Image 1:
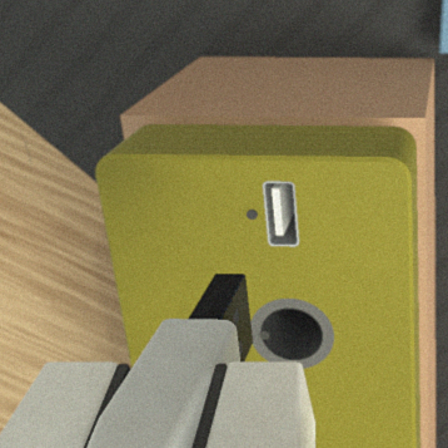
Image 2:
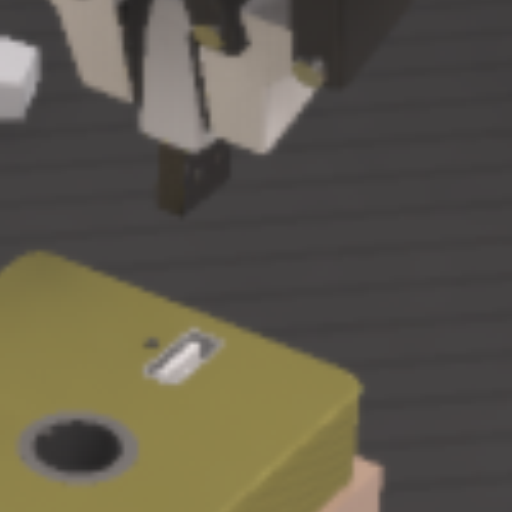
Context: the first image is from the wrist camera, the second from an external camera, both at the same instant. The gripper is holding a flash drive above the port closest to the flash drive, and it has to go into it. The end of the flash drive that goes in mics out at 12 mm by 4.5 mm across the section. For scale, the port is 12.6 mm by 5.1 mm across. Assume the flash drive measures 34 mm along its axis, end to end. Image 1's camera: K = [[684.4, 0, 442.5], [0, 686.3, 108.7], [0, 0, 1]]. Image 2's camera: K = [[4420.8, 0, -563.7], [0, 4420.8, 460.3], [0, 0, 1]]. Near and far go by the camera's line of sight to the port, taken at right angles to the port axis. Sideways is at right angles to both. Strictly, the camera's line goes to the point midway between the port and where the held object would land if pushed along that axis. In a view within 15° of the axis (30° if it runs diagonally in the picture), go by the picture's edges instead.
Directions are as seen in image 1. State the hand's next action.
It's lined up and straight, so push it straight in.
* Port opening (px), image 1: [281, 214]
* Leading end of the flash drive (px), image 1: [234, 308]
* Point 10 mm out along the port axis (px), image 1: [266, 242]
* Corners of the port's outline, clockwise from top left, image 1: [264, 183], [292, 183], [297, 244], [270, 244]
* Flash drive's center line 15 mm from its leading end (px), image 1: [197, 381]
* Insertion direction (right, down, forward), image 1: [0.03, -0.33, 0.94]
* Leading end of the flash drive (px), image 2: [192, 194]
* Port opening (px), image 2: [183, 357]
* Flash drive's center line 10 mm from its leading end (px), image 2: [196, 133]
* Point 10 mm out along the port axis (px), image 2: [186, 300]
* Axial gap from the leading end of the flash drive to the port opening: 28 mm
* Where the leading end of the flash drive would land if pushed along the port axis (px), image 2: [183, 358]
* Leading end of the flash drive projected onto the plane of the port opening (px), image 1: [282, 215]
